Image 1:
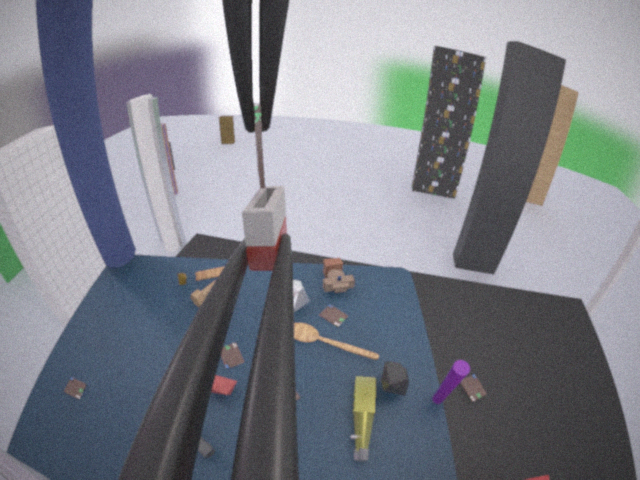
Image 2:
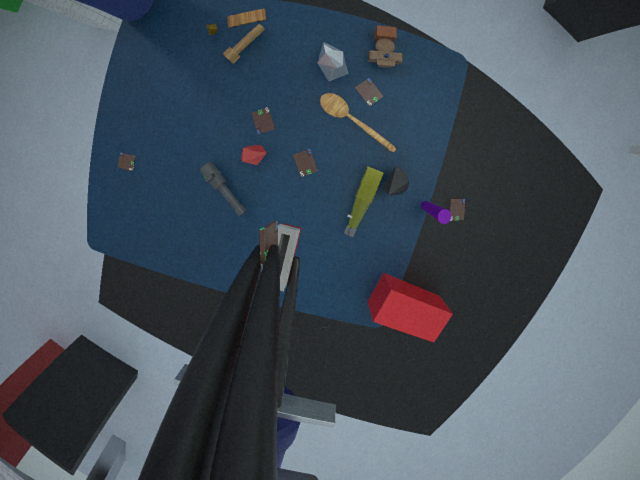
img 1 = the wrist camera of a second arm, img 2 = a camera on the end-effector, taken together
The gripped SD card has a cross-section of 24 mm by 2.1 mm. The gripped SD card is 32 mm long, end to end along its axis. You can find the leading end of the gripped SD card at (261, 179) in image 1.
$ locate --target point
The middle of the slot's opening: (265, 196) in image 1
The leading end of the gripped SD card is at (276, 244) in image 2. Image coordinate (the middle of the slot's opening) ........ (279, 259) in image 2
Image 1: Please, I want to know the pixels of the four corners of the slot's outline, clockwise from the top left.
(266, 188), (276, 187), (264, 207), (252, 208)
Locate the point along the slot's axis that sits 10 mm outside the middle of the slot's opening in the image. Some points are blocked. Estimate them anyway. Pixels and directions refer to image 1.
(263, 172)
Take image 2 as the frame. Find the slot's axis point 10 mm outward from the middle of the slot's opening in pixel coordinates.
(277, 262)
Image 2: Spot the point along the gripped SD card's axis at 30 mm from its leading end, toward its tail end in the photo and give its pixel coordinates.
(263, 258)
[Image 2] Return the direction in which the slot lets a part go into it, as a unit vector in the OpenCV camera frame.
[-0.01, -0.13, 0.99]
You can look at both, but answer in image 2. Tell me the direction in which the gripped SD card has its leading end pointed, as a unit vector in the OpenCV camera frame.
[0.00, -0.20, 0.98]
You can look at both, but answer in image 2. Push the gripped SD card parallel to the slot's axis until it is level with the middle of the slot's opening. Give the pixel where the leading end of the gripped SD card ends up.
(277, 243)
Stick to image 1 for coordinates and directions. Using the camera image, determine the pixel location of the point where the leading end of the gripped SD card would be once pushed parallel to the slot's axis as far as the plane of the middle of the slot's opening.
(262, 191)
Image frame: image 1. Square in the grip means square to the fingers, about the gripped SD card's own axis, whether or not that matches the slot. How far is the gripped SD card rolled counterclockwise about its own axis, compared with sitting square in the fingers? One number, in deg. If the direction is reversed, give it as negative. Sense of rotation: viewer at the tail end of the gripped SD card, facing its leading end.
0.0
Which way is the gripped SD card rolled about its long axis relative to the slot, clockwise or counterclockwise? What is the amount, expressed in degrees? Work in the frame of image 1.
Counterclockwise, 14.7°
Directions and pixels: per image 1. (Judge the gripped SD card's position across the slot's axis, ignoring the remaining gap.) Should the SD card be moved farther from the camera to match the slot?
No
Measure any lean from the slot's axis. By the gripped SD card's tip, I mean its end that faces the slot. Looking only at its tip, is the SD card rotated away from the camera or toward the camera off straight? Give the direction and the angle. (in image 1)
Away from the camera, 4.1°
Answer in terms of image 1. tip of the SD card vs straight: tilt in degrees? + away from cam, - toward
+4.1°
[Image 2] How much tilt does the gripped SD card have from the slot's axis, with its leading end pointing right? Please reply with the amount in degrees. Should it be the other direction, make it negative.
0.6
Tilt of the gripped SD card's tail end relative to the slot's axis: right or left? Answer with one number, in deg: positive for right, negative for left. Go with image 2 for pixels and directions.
-0.6
